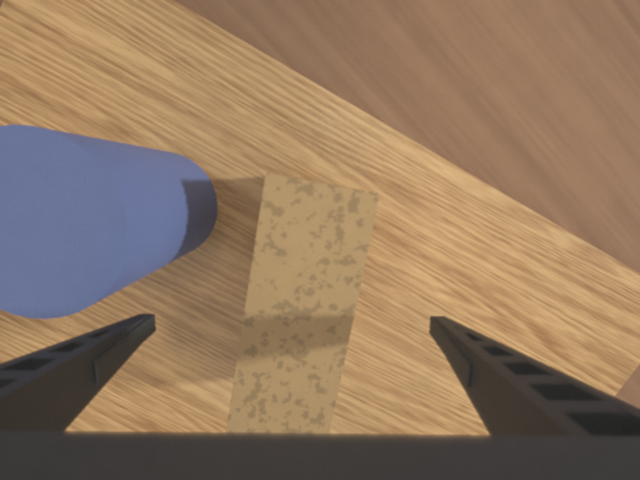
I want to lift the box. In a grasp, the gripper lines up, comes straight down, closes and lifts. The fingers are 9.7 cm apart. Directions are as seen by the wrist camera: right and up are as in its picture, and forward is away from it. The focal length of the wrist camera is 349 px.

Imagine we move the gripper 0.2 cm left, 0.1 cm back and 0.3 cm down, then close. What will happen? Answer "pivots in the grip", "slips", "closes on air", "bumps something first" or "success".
closes on air

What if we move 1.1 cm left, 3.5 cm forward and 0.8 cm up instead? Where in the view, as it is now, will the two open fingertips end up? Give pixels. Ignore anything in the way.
[166, 287] and [380, 289]

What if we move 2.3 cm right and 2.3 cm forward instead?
[236, 309] and [467, 311]
